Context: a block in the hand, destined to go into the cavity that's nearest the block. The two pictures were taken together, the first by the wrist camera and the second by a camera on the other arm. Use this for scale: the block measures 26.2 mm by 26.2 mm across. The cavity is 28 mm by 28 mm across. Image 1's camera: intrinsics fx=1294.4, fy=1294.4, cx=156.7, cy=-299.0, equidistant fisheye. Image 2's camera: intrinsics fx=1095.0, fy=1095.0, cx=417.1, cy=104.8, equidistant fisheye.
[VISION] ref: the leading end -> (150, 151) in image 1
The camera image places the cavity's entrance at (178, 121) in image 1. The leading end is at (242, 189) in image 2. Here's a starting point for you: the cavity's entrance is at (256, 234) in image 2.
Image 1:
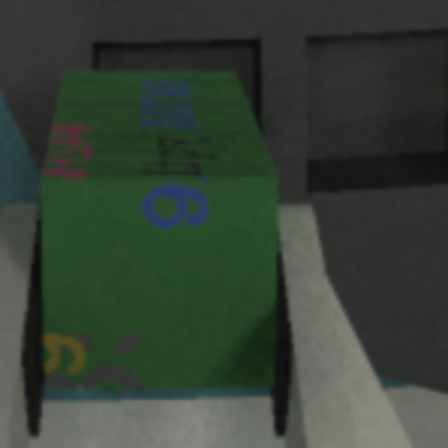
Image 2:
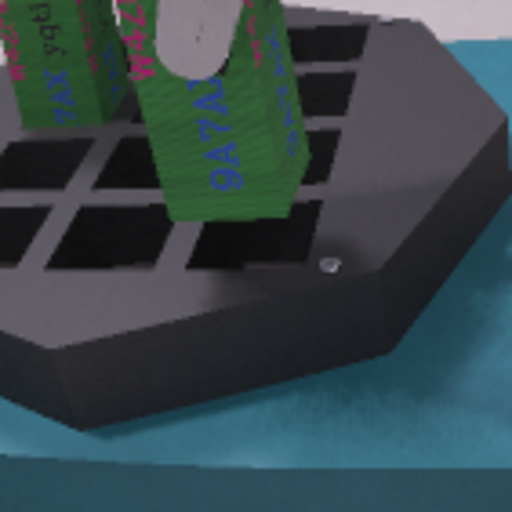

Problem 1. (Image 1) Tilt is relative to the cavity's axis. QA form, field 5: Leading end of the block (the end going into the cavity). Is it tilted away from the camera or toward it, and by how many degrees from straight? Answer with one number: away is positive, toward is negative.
3°
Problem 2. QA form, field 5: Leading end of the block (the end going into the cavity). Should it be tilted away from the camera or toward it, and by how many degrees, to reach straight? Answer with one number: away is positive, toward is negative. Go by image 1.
-3°
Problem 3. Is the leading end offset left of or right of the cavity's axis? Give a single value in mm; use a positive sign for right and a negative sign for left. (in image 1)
-4.5
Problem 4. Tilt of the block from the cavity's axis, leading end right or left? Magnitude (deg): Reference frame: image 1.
Left, 2 degrees
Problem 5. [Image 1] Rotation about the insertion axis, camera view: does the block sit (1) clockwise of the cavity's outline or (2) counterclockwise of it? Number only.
1
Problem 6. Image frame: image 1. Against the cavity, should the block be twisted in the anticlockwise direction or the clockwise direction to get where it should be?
anticlockwise
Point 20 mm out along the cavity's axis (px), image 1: (179, 158)
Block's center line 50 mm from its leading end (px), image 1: (157, 261)
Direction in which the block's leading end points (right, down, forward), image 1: [-0.02, 0.08, 1.00]
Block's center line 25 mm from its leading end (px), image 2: (219, 87)
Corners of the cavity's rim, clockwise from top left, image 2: (212, 202), (323, 200), (305, 268), (184, 270)
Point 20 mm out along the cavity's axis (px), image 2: (242, 160)
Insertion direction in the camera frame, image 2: [0.08, 0.88, 0.46]
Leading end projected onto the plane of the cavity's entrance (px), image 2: (253, 245)
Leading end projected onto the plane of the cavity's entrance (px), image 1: (151, 123)
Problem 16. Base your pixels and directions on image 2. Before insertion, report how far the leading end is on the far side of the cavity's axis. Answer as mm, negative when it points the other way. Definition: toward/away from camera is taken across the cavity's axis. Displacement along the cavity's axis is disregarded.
-4.4
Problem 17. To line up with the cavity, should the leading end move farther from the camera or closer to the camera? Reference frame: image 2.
Farther
